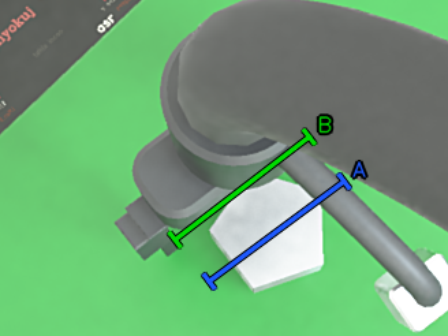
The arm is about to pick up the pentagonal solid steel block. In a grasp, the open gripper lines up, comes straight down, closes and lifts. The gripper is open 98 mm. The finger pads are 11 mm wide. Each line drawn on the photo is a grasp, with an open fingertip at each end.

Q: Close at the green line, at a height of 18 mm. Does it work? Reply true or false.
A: false
